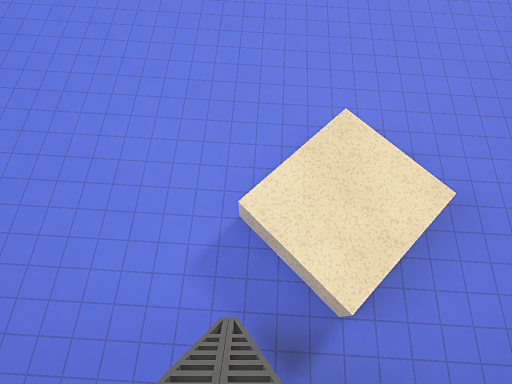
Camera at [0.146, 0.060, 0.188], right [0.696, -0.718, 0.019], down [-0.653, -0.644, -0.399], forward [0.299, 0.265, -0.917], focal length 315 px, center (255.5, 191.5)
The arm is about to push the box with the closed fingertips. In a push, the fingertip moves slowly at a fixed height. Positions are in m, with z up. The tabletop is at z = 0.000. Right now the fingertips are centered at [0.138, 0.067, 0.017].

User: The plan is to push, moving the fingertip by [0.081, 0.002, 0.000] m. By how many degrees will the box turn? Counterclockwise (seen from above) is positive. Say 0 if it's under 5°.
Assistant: 0

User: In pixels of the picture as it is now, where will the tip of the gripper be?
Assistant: [328, 219]

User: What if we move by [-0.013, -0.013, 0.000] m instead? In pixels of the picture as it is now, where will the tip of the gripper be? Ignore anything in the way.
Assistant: [227, 374]

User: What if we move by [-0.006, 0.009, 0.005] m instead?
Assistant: [206, 327]

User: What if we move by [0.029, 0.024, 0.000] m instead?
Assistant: [236, 256]
